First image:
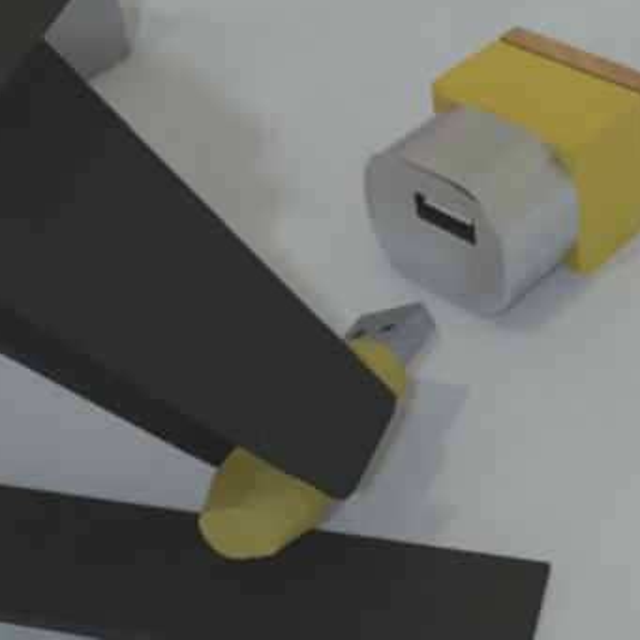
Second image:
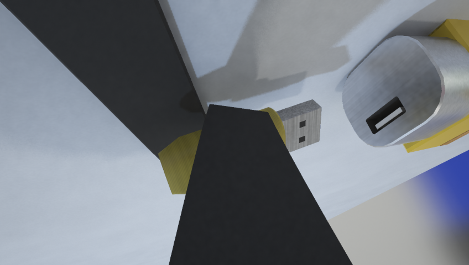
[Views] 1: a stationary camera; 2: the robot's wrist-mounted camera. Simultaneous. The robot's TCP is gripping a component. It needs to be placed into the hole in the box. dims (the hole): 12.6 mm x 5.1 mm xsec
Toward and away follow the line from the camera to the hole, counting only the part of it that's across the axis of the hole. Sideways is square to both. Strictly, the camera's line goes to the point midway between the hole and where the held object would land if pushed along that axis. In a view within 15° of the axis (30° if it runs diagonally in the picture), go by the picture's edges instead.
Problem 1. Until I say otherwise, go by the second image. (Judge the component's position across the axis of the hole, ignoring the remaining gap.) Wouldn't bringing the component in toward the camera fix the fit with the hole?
Yes
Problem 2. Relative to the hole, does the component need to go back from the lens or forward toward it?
Forward toward the lens, 7.8 mm.
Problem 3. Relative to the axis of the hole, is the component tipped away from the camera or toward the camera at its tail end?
away
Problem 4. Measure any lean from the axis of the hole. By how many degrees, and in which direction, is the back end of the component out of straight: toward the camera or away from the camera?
14.8°, away from the camera
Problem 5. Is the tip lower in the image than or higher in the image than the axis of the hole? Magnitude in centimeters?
0.12 cm higher
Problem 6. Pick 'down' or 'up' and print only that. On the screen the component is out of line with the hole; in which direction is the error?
up
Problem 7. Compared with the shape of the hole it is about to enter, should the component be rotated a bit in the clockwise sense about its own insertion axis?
Yes
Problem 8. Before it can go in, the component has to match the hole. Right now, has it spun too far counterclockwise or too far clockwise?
counterclockwise
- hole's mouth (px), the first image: (444, 218)
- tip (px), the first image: (398, 320)
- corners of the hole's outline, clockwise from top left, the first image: (413, 190), (473, 219), (476, 246), (417, 216)
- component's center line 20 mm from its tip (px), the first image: (330, 410)
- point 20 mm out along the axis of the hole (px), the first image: (350, 288)
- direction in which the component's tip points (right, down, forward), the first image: [0.39, -0.44, 0.81]
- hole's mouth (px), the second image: (384, 116)
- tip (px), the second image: (316, 120)
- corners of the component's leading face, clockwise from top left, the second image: (312, 98), (322, 107), (320, 141), (311, 132)
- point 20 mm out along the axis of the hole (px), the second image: (330, 123)
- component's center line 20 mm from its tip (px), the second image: (249, 144)
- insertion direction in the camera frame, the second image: [0.88, -0.11, 0.46]
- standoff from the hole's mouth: 1.75 cm
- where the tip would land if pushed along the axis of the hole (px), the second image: (361, 114)
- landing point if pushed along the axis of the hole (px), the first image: (478, 256)
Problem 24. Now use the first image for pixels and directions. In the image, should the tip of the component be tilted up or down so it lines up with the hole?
down
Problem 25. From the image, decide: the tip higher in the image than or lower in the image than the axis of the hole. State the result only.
lower
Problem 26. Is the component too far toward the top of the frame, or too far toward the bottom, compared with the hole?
Too far toward the bottom
